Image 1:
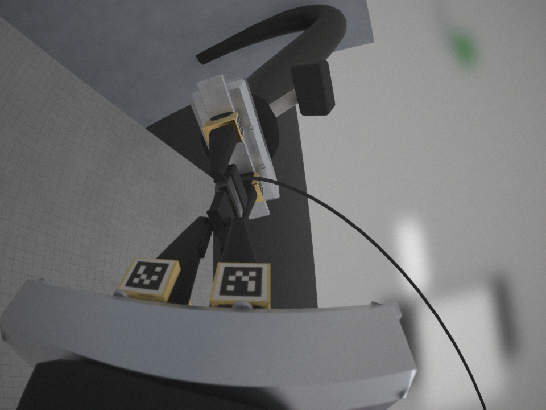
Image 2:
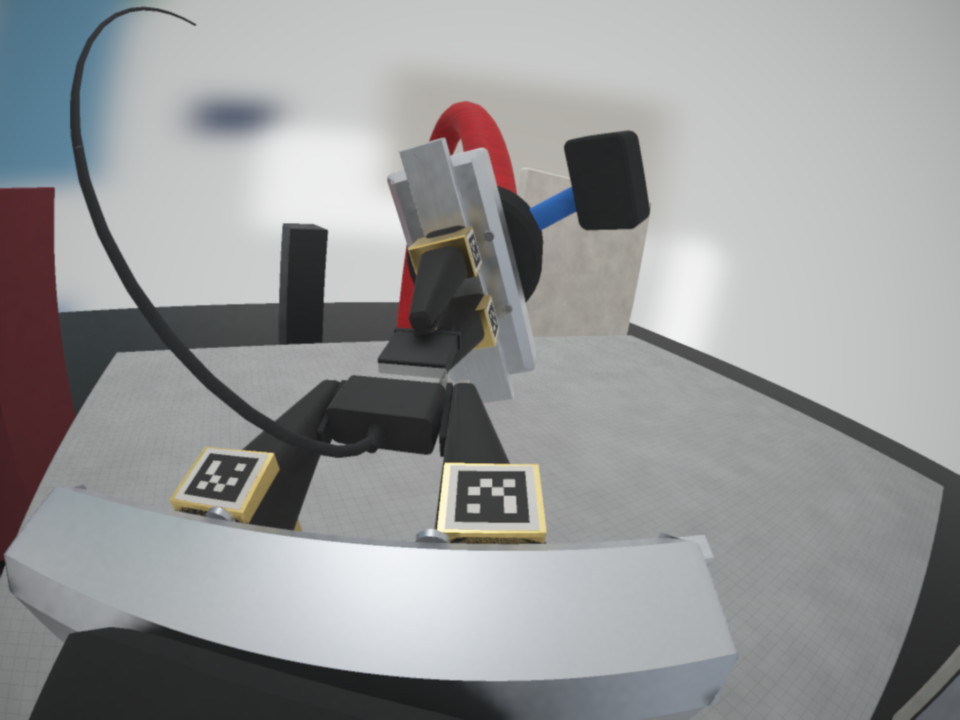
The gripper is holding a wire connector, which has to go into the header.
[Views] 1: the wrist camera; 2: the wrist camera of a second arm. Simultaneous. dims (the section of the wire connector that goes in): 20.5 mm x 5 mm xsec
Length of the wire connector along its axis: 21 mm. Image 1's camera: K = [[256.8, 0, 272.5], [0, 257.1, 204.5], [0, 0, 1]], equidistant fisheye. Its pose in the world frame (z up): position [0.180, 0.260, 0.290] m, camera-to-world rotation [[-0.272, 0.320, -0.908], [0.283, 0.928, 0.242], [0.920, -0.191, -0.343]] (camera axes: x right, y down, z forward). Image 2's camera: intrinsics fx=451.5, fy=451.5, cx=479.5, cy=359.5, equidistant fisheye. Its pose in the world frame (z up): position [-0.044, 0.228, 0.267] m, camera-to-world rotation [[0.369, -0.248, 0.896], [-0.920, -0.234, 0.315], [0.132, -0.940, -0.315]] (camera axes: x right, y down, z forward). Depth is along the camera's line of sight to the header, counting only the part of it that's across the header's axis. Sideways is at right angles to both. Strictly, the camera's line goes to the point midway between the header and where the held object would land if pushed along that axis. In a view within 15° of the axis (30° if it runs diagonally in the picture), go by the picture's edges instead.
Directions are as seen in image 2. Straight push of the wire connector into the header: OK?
Yes. It's lined up and straight, so push it straight in.
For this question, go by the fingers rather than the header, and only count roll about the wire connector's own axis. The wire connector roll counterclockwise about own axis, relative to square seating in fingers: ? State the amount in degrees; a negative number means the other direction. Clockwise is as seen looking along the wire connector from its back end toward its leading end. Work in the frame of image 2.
15
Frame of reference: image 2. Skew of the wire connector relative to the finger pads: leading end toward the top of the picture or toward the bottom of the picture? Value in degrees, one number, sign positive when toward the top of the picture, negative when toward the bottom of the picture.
0
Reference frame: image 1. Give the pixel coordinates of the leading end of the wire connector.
[226, 207]
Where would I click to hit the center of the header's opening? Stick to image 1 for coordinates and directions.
[228, 203]
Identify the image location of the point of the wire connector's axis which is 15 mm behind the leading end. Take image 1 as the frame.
[222, 223]
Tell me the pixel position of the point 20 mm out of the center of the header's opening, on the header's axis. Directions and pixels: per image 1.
[222, 223]
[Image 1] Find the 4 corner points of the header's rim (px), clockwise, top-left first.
[217, 188], [226, 185], [238, 217], [229, 219]
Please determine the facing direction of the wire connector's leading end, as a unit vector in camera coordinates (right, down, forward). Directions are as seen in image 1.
[-0.01, -0.50, 0.87]
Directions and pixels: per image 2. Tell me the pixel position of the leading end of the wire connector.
[410, 369]
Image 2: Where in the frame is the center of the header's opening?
[406, 377]
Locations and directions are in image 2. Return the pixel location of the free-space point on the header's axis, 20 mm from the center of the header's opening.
[423, 345]
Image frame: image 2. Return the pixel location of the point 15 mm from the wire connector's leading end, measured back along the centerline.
[423, 345]
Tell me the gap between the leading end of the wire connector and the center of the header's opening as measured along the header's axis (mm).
5 mm
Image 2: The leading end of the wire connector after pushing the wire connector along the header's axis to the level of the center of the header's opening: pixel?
[406, 377]
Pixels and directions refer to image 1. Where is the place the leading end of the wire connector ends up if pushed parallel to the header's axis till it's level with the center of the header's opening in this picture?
[228, 203]
